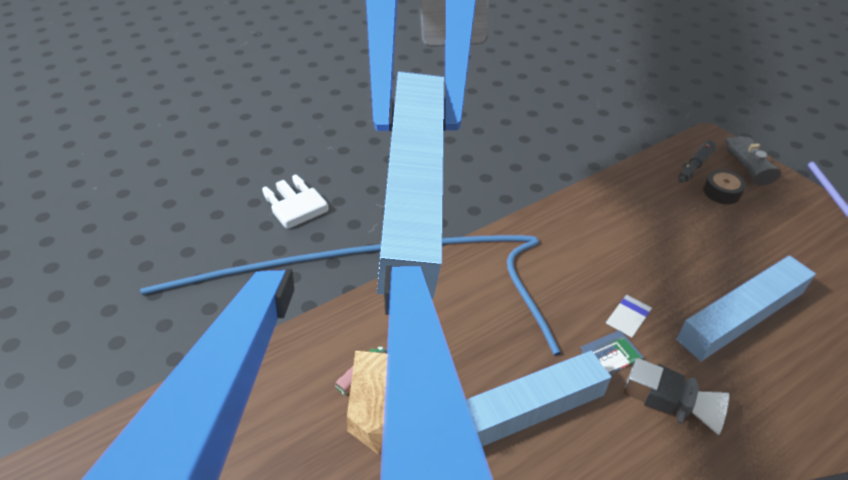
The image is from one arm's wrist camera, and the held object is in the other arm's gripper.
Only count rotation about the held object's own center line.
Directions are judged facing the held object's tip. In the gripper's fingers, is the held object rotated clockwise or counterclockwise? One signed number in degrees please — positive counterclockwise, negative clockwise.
-8
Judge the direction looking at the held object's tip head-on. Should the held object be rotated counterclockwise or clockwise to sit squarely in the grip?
counterclockwise
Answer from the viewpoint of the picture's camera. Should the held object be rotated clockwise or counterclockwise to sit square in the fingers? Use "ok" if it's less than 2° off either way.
counterclockwise
